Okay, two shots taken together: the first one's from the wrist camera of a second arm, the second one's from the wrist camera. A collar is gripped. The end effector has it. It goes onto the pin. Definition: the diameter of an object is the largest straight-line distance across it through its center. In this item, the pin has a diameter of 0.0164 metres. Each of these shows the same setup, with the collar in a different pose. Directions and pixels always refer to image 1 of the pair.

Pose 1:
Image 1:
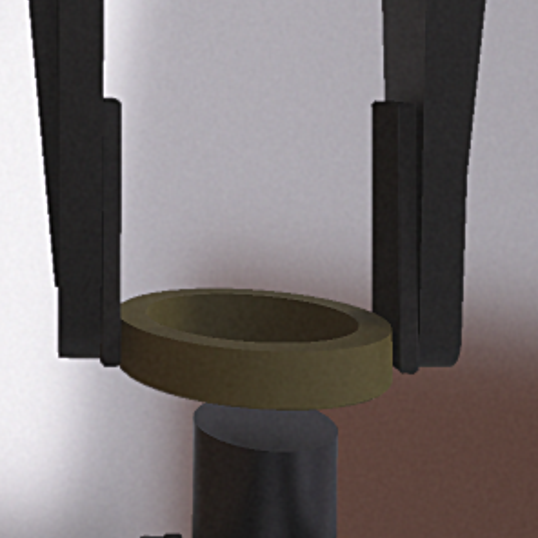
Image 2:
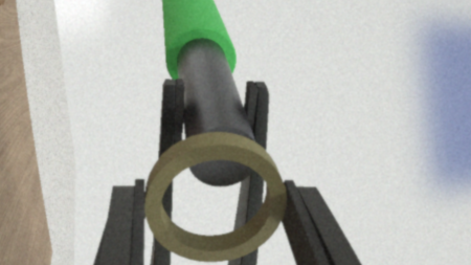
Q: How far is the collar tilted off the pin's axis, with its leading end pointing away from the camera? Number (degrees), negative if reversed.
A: -3

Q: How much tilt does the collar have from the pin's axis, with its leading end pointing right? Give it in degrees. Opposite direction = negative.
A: 0

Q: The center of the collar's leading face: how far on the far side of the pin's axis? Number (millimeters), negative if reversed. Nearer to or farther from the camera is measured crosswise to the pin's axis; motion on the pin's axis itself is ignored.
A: -4.6
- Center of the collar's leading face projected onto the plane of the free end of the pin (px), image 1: (249,436)
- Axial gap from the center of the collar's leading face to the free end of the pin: 7.8 mm

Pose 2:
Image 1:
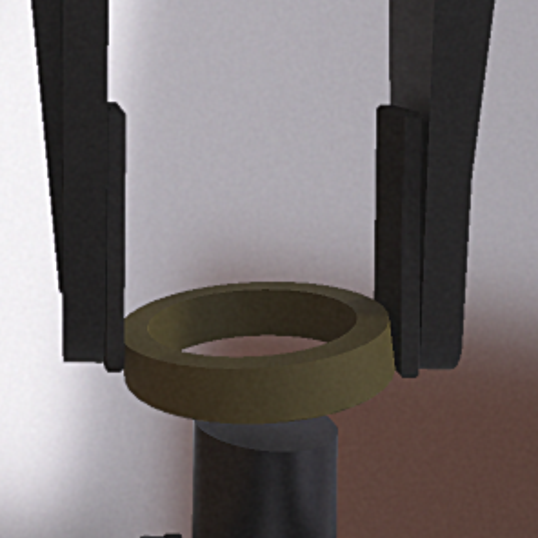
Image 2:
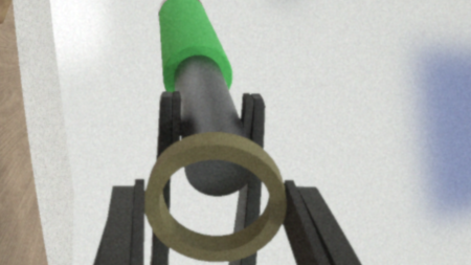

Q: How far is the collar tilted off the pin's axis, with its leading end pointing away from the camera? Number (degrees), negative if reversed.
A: 2

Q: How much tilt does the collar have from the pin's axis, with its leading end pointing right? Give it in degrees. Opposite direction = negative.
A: 7

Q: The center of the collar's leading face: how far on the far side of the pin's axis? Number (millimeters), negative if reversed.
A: -2.8
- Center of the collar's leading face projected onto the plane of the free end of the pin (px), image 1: (255,430)
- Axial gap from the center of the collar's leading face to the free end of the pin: 7.0 mm

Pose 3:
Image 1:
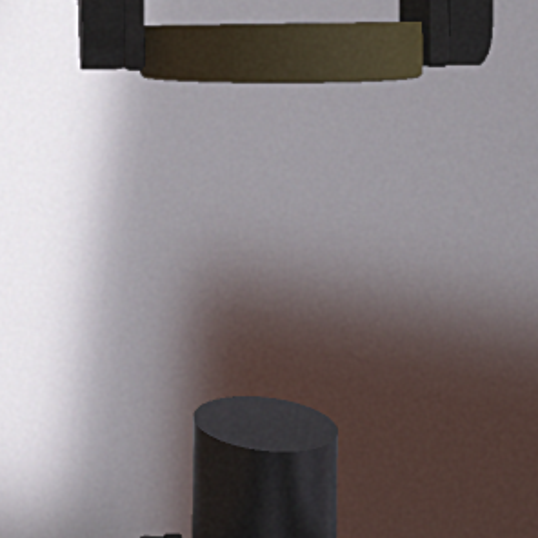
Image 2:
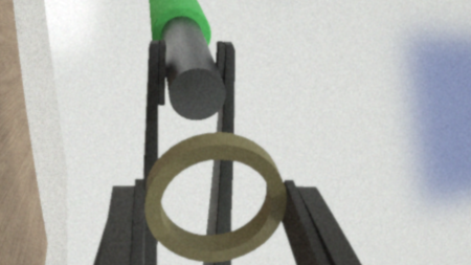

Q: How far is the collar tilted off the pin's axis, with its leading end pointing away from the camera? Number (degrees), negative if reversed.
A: -1

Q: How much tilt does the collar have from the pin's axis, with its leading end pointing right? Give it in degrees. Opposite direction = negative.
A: 1

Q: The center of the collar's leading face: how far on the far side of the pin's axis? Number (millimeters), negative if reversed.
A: -5.4
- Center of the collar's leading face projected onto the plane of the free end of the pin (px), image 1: (272,441)
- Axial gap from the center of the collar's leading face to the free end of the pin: 41.1 mm
